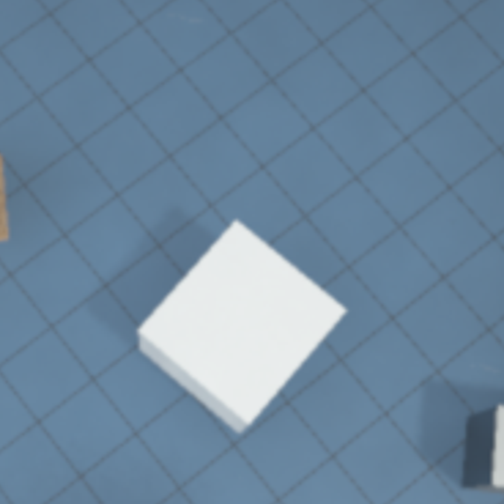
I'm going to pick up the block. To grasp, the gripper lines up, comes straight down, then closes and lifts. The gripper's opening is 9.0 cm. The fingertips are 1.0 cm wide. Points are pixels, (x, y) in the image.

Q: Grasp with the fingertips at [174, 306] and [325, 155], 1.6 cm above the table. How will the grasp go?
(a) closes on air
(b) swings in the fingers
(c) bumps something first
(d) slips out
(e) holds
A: c
